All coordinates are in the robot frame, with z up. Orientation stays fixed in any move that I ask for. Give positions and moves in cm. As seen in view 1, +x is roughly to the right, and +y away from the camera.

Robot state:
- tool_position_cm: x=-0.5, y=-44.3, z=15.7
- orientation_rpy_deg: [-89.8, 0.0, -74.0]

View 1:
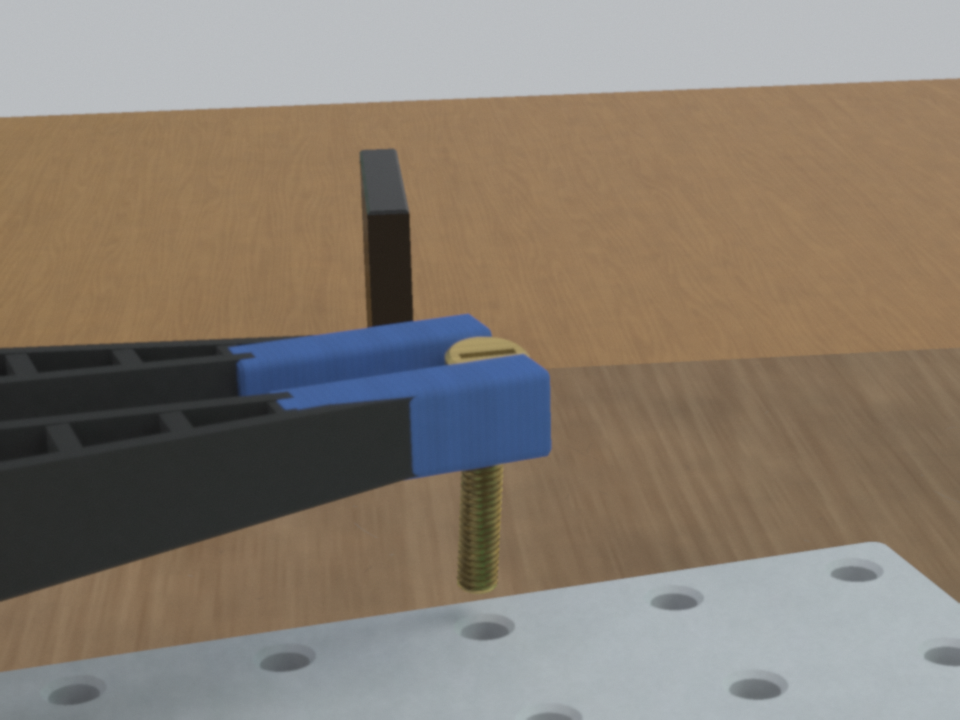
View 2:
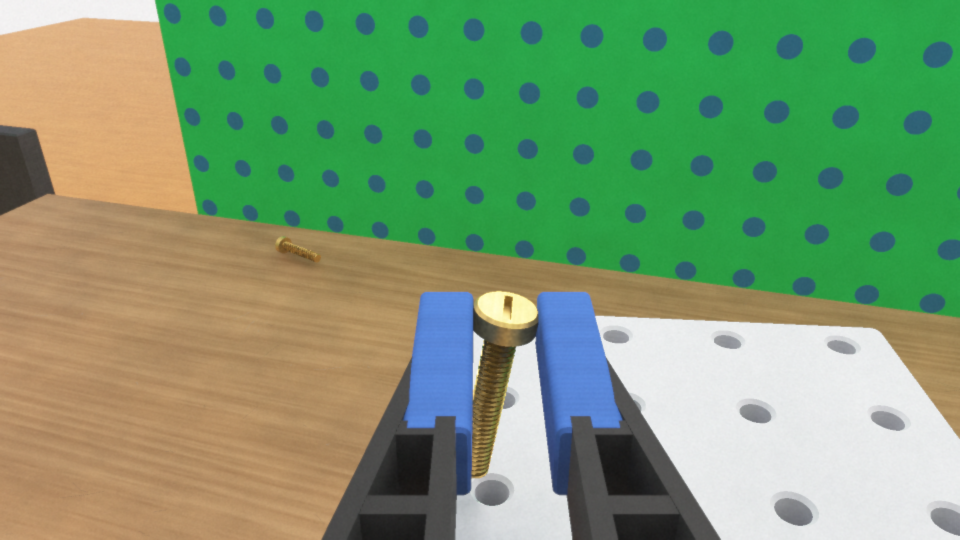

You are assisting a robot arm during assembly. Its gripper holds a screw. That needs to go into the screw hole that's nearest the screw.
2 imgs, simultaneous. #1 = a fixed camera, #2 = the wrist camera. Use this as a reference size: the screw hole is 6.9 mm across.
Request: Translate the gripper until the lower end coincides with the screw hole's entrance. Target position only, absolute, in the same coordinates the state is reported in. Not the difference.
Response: x=-0.4, y=-44.7, z=15.2
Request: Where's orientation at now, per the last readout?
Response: [-89.8, 0.0, -74.0]
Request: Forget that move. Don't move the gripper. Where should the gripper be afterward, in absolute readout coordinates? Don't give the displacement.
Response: x=-0.5, y=-44.3, z=15.7
